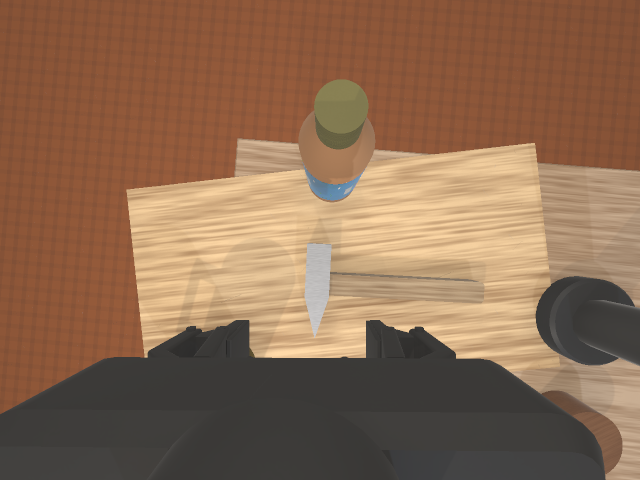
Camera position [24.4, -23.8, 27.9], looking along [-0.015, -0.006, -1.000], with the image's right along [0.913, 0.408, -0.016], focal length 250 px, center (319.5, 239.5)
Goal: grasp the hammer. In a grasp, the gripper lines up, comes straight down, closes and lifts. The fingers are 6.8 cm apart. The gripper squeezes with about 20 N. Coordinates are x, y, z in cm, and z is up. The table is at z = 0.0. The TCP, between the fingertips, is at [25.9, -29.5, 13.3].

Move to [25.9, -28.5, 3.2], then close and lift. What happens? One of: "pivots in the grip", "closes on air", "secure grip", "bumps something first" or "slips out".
closes on air
